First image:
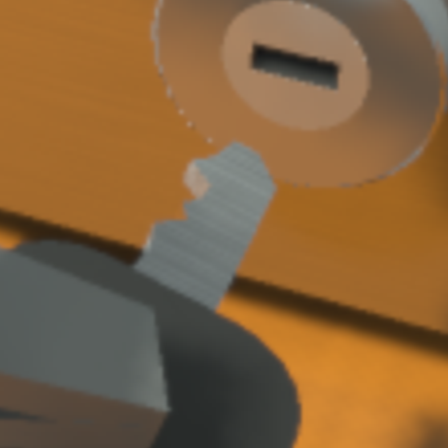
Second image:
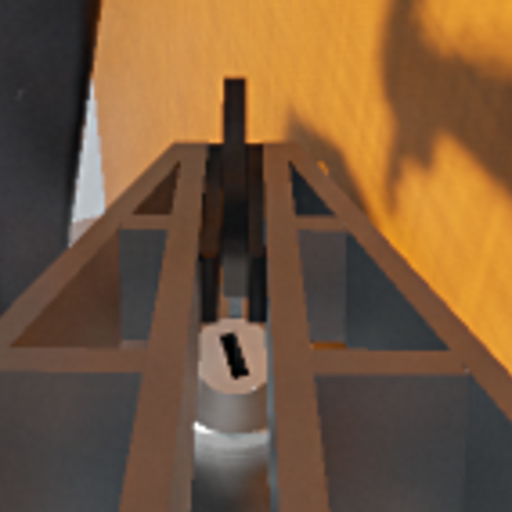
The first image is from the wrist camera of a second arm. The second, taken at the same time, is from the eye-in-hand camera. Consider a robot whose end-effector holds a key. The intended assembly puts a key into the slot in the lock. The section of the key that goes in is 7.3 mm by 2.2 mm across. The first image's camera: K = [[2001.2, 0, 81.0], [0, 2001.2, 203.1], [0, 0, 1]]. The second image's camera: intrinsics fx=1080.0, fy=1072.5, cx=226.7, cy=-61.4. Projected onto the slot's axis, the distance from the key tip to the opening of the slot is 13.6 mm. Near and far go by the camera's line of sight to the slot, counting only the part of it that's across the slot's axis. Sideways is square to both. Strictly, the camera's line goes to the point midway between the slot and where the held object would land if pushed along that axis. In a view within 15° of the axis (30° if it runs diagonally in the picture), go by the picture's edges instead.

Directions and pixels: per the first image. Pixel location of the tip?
(242, 156)
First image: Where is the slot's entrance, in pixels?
(294, 66)
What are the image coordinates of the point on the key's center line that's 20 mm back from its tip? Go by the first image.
(162, 308)
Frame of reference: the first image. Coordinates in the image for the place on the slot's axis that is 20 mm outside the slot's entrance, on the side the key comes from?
(215, 202)
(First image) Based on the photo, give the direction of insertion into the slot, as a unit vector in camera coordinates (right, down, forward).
[0.39, -0.59, 0.71]
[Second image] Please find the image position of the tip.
(236, 312)
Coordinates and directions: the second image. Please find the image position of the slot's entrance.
(234, 355)
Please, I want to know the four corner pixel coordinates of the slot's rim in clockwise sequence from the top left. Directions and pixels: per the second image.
(218, 335), (235, 331), (249, 375), (232, 380)
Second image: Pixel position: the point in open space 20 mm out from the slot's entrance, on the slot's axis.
(237, 290)
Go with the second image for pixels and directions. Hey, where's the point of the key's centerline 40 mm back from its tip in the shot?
(234, 148)
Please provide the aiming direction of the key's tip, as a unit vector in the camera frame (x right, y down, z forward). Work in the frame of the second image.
[0.01, 0.76, 0.64]
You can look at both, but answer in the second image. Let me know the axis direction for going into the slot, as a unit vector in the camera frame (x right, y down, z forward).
[-0.02, 0.75, 0.66]
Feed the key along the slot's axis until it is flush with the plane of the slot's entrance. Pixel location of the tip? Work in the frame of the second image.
(234, 355)
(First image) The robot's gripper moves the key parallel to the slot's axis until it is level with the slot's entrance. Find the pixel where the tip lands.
(294, 66)
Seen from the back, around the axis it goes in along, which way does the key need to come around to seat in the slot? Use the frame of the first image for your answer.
Counterclockwise
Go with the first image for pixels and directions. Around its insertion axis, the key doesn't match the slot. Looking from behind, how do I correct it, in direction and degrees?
Counter-clockwise by 17.6°
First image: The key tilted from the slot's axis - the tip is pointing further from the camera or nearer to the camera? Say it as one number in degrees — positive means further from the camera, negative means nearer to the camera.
2.0
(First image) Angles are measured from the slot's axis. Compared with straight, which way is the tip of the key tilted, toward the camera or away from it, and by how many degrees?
Away from the camera, 2.0°
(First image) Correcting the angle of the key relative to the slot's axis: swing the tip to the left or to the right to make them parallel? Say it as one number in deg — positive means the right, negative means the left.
1.4
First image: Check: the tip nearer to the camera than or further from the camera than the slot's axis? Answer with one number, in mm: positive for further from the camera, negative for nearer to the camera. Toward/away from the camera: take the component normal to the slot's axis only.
0.0
